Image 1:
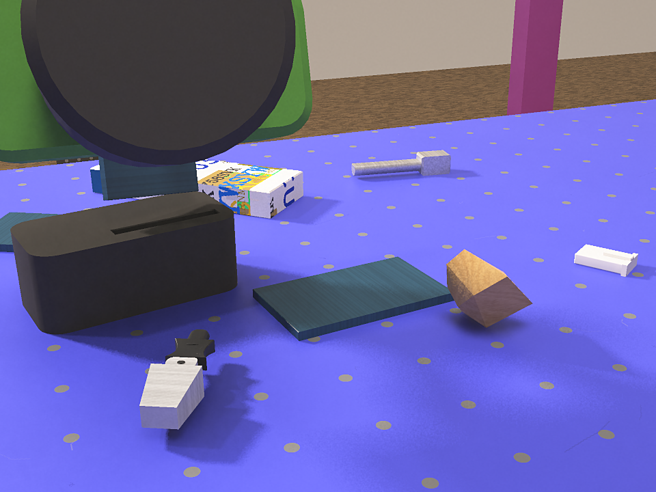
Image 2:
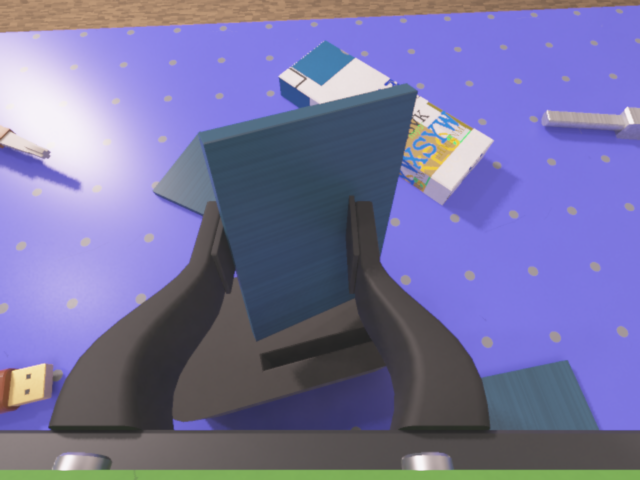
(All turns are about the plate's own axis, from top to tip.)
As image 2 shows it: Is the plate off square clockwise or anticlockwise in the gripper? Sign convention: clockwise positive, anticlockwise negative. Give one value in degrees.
-26.9
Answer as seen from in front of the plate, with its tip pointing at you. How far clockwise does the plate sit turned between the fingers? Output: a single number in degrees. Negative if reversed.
+26.9
